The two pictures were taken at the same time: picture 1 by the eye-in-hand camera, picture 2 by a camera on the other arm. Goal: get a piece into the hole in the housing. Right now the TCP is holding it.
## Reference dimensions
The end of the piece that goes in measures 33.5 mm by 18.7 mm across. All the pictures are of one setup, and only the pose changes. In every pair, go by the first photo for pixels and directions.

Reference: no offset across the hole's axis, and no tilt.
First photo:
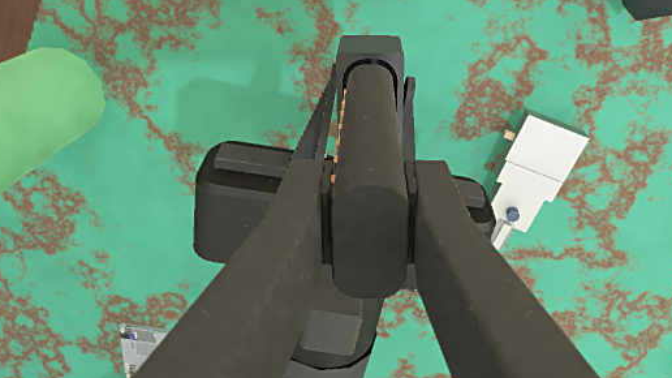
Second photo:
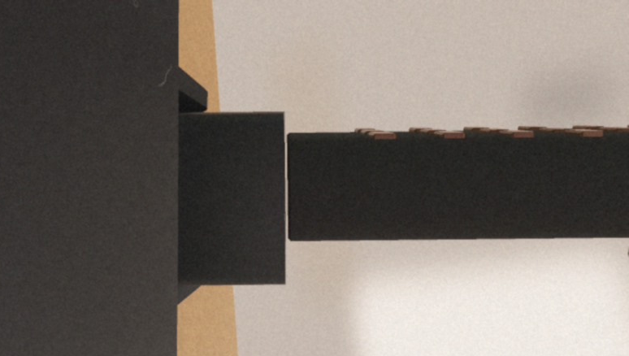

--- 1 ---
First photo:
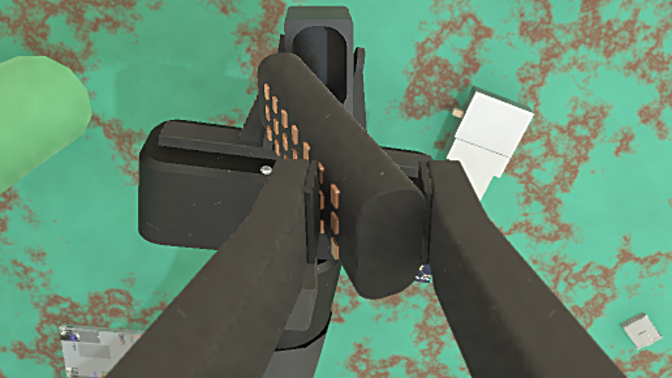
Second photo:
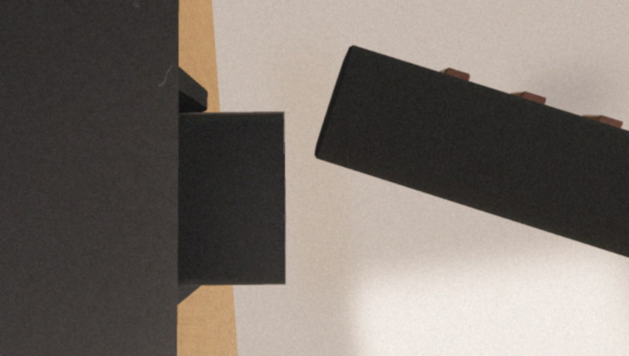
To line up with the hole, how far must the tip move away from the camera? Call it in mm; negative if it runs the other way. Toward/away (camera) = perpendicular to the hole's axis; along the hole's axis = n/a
-7.7
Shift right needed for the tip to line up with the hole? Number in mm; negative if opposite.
14.8
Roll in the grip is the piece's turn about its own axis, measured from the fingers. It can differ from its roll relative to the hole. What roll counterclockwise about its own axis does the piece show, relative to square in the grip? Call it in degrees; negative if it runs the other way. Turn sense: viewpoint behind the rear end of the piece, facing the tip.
-1
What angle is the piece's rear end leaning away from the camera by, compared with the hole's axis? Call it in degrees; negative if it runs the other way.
3
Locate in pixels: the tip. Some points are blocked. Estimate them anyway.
(281, 92)
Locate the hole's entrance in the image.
(319, 71)

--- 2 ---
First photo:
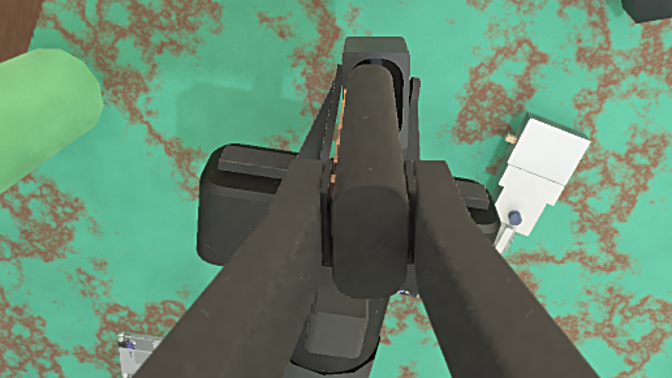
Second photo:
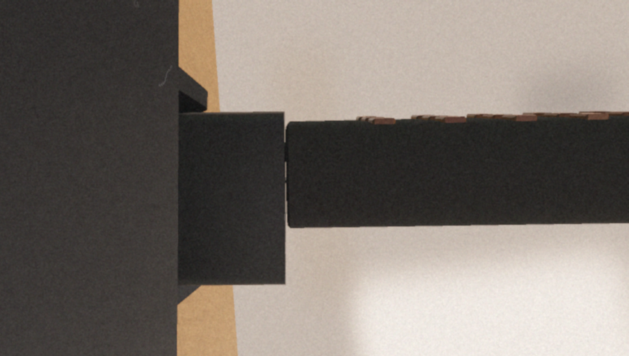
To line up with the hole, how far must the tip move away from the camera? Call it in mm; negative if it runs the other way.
0.1
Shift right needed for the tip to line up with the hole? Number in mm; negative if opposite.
2.4
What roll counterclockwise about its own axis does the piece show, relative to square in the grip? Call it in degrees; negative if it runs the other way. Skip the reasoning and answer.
0
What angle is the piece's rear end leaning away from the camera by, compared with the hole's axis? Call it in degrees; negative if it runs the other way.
1
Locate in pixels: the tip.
(370, 102)
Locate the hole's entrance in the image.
(375, 102)

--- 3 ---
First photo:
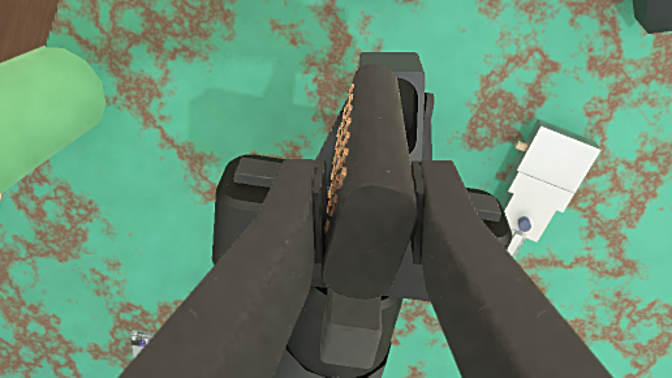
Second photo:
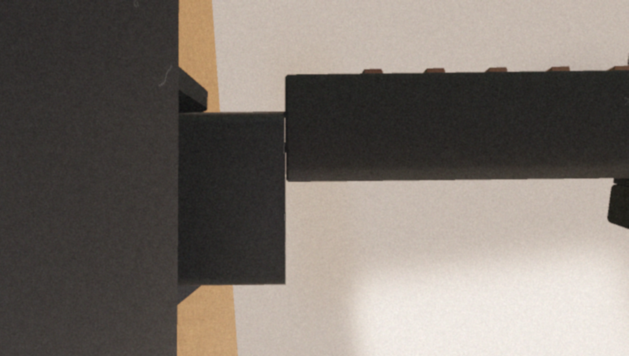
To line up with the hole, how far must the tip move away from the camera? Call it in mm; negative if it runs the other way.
8.3
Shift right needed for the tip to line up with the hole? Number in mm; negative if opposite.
8.7
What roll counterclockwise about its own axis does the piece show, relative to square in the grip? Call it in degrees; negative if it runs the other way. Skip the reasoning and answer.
-16
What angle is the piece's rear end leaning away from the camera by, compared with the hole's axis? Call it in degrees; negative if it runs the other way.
0
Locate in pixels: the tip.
(369, 102)
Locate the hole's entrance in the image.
(390, 120)

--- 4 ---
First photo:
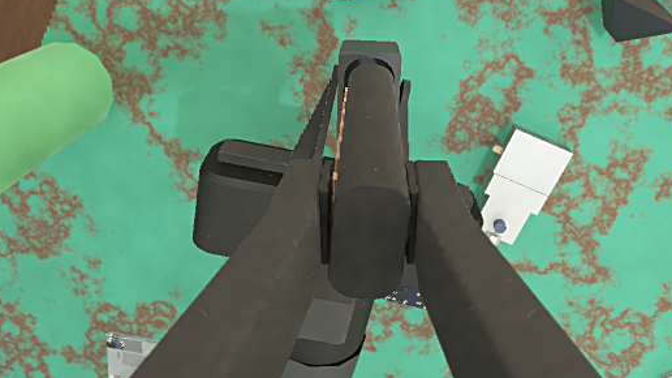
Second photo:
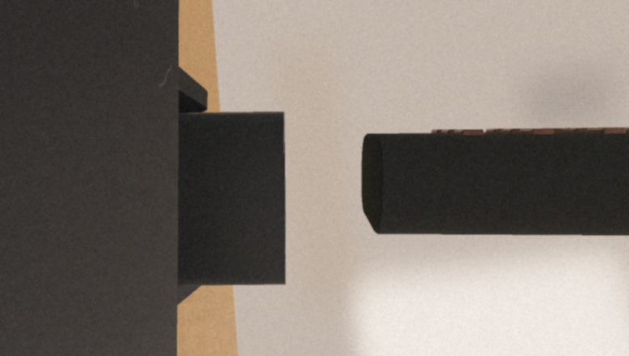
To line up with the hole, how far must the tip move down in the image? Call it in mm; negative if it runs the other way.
3.1
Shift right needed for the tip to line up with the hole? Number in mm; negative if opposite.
-0.3
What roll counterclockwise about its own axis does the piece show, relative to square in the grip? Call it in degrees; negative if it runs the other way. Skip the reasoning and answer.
-5
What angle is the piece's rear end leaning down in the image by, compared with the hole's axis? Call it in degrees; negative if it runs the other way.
4
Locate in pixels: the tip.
(369, 102)
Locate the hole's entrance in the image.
(368, 99)
